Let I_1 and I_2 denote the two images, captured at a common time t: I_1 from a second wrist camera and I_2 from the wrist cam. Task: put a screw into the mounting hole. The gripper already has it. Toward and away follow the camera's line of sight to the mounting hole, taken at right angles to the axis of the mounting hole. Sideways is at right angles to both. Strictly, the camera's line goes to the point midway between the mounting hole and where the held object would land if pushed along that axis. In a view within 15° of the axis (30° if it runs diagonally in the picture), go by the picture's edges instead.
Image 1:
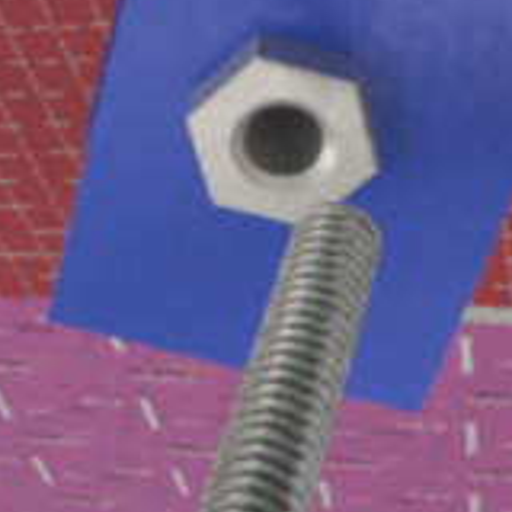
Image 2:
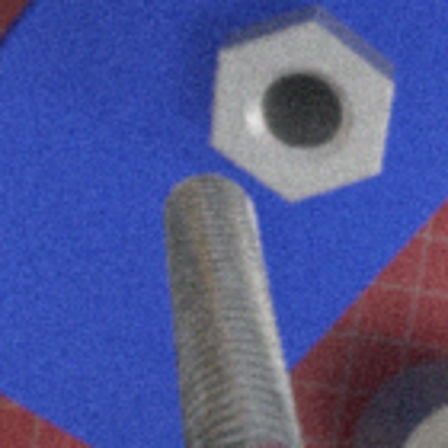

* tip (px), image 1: [338, 235]
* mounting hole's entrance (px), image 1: [283, 147]
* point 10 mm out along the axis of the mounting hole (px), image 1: [280, 197]
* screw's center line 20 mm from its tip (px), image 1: [293, 384]
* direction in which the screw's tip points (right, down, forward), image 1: [0.26, -0.69, 0.67]
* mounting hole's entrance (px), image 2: [300, 116]
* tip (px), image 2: [207, 211]
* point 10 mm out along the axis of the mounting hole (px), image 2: [291, 153]
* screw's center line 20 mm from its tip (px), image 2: [222, 313]
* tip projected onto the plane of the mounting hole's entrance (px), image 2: [237, 122]
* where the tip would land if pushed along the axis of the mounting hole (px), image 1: [338, 119]
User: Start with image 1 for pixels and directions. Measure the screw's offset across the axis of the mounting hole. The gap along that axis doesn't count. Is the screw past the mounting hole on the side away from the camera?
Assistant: No
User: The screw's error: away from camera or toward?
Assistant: Toward the camera.
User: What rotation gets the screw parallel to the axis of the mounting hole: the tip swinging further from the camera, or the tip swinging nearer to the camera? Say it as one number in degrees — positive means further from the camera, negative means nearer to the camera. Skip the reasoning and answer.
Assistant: 5
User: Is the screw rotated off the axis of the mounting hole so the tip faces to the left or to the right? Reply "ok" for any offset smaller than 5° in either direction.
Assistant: right
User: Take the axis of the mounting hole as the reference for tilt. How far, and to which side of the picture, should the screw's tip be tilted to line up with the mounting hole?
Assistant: 10° to the left
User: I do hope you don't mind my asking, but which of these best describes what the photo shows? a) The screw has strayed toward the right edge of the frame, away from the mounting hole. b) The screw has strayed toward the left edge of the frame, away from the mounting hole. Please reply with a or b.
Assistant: a
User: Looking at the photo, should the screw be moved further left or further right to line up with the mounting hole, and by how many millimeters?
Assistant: Further left, 6 mm
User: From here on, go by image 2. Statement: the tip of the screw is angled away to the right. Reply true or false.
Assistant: false
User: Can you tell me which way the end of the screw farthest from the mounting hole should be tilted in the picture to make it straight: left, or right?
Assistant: Left
